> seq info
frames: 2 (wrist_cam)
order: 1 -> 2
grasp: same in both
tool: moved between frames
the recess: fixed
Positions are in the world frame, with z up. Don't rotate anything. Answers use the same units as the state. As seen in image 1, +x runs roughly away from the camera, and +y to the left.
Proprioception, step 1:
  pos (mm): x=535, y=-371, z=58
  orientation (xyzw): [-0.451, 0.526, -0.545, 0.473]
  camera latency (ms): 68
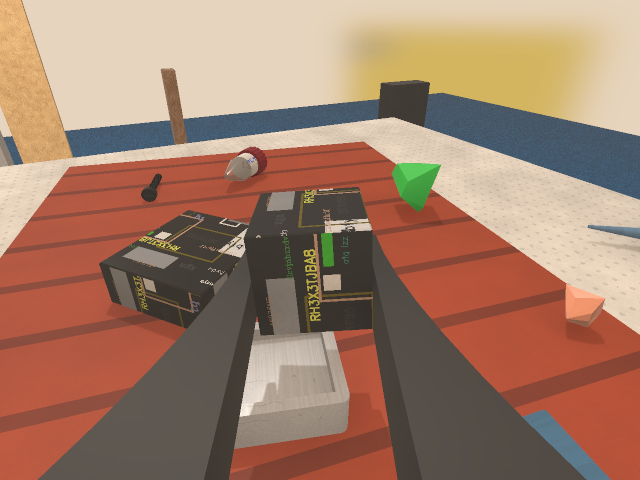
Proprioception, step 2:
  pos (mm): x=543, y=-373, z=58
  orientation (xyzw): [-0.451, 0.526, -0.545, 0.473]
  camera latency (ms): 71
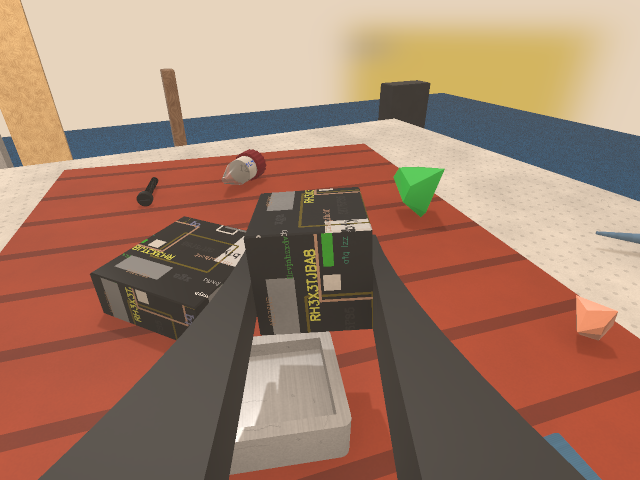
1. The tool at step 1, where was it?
x=535, y=-371, z=58
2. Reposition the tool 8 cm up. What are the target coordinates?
x=543, y=-373, z=138
